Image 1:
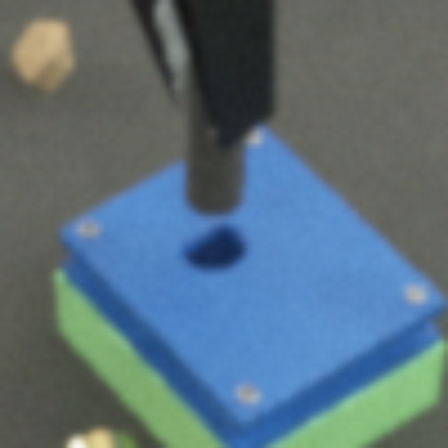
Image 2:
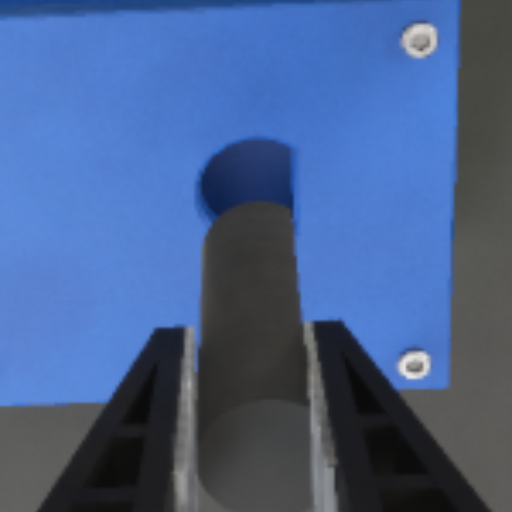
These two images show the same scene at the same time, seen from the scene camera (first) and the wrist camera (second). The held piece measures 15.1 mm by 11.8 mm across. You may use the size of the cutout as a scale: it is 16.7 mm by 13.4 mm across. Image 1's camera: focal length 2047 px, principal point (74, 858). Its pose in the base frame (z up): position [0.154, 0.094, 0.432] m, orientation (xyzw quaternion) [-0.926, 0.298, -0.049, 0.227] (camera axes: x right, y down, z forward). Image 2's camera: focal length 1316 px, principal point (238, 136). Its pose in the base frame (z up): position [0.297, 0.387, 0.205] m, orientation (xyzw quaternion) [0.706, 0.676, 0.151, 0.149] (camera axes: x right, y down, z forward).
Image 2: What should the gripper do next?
It's lined up and straight, so push it straight in.
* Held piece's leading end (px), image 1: (214, 195)
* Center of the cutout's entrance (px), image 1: (213, 244)
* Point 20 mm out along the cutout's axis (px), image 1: (214, 185)
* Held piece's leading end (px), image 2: (259, 252)
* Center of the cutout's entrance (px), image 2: (257, 193)
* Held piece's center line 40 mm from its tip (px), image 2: (268, 448)
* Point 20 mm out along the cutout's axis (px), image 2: (261, 265)
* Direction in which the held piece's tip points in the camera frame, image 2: [-0.01, -0.42, 0.91]
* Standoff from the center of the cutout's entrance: 17 mm
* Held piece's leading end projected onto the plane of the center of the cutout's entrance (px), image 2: (256, 192)
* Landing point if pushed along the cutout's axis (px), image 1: (212, 245)
